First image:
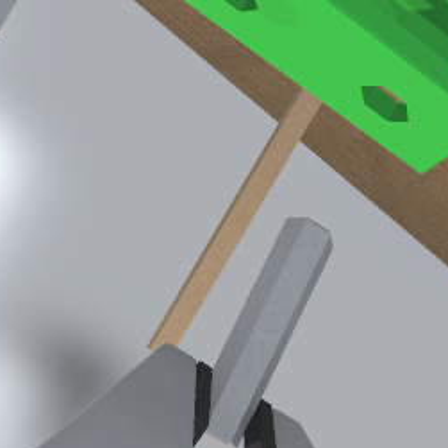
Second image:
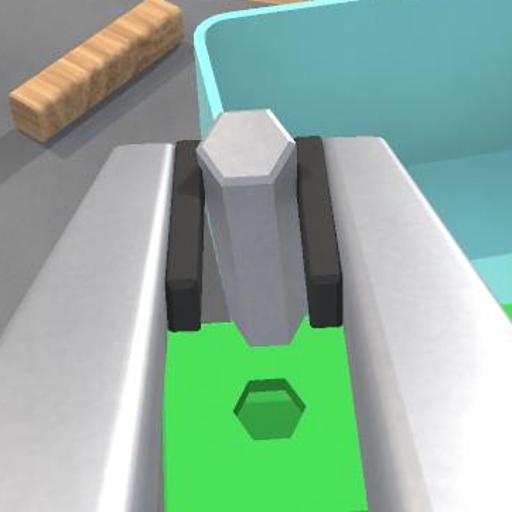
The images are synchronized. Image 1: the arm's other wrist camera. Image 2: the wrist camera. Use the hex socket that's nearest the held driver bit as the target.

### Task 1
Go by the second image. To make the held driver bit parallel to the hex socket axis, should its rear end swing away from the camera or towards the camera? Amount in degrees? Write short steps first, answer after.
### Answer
If it were straight, the held driver bit would be seen about 29° from end-on
It's seen about 24° from end-on
Its rear end leans 29 - 24 = 5° towards the camera, so its tip points away from the camera
Final answer: away, 5 deg

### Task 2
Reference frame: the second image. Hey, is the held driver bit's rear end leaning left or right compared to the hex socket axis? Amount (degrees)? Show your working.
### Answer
Tip at (268, 315)
30 mm back along its center line: (249, 177)
If it were straight, that would be at (265, 149)
The difference has a component of 16.0 px left
At about 11.27 px/mm, that's 16.0 / 11.27 = 1.4 mm
Its rear end leans asin(1.4 / 30) = 3° that way, so its tip points right
Final answer: left, 3 deg

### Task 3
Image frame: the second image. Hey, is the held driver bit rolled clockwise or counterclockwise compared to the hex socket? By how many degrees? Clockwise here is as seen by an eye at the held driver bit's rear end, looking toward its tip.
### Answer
clockwise, 3 deg

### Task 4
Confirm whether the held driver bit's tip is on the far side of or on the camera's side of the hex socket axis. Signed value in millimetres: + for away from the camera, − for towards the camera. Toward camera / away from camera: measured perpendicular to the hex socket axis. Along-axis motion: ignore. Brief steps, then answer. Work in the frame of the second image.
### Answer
The second image: tip at (268, 315), hex socket at (269, 408)
The first image: tip at (311, 230), hex socket at (384, 104)
Let g be the gap along the axis, d the offset away from the second image's camera, and s the offset to the right in the second image
s ≈ 0.1 mm
In the second image it looks 9.8 mm out along the axis: 0.42 g + 0.91 d = 9.8
In the first image it looks 20.4 mm out along the axis: 0.9 g + 0.44 d - 0.09 s = 20.4
Solving: g = 22.5 mm, d = 0.4 mm
Final answer: 0.4
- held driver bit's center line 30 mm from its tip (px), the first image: (227, 404)
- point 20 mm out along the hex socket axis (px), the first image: (321, 215)
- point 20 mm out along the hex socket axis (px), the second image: (268, 329)
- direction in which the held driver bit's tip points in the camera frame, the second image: [0.09, 0.57, 0.82]
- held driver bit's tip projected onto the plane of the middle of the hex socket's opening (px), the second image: (270, 406)
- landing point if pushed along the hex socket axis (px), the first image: (383, 104)

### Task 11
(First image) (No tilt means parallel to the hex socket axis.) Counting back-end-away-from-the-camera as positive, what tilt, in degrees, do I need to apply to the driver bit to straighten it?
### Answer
5 degrees

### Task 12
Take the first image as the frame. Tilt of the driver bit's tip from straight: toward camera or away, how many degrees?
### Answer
Away, 5°
